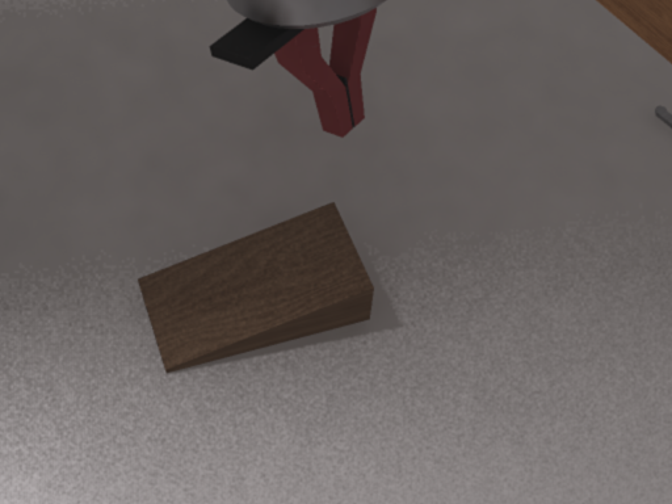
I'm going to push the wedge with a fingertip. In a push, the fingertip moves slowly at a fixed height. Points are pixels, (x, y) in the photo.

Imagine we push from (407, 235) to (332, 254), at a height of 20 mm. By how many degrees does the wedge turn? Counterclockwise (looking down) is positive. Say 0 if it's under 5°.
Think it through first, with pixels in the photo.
In the photo, it goes mostly left.
The center of mass is at (279, 283). Projected to the push's height, it's at (279, 268).
The push's line passes through the center of mass.
Pushing left, through the center of mass, slides it with almost no turn.
Answer: 0
